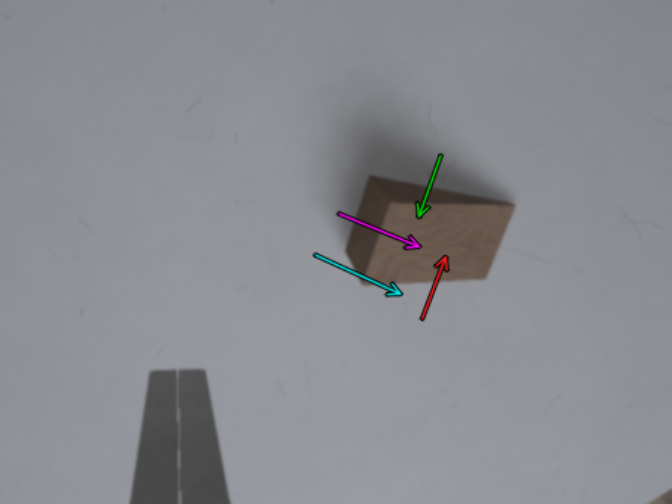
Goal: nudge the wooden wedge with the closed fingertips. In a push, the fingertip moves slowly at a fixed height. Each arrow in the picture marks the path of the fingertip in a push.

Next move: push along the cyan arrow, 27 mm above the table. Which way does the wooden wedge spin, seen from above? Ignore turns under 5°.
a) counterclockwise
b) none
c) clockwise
a
